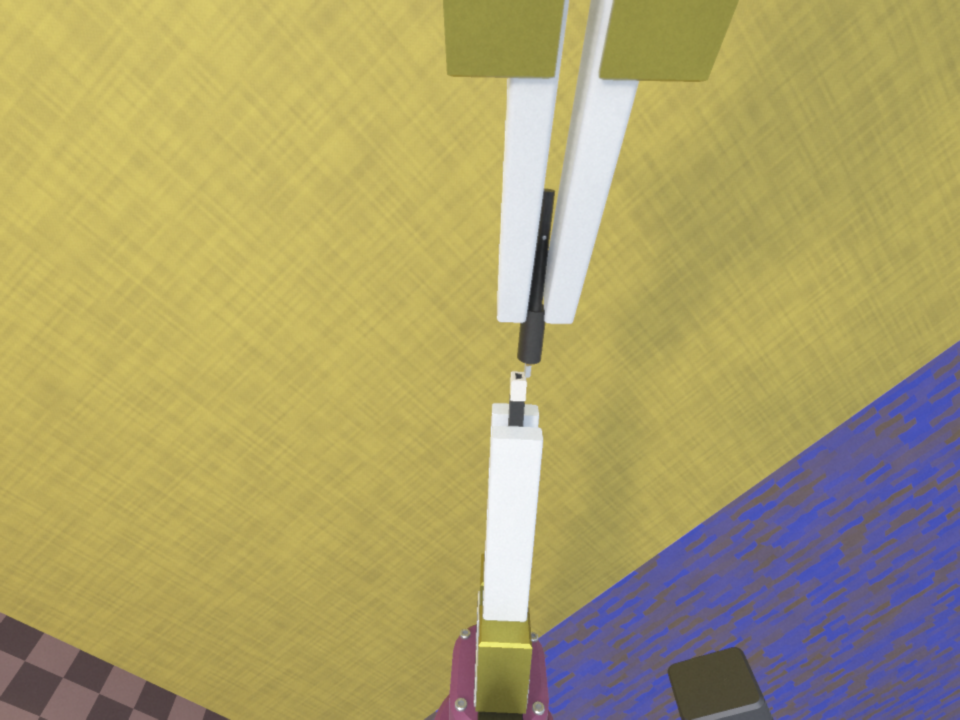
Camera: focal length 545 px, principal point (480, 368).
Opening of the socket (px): (518, 376)
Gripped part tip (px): (527, 375)
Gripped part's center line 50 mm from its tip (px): (544, 218)
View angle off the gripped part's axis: 65.9°
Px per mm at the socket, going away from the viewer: 1.2
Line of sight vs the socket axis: 66.4°
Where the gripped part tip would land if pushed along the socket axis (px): (526, 380)
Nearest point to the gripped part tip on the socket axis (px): (519, 370)
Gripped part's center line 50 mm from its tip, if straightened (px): (538, 217)
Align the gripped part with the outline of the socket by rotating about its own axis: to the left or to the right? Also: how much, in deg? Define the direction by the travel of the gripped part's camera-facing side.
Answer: Unclear from this view: probably between 26.0° left and 7.0° right. A closer look or another angle would help.
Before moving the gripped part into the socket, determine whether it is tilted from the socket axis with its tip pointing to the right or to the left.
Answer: Left
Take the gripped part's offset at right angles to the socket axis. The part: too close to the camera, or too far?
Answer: Too close
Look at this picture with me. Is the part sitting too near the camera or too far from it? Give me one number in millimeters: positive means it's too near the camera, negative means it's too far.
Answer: +2.9 mm
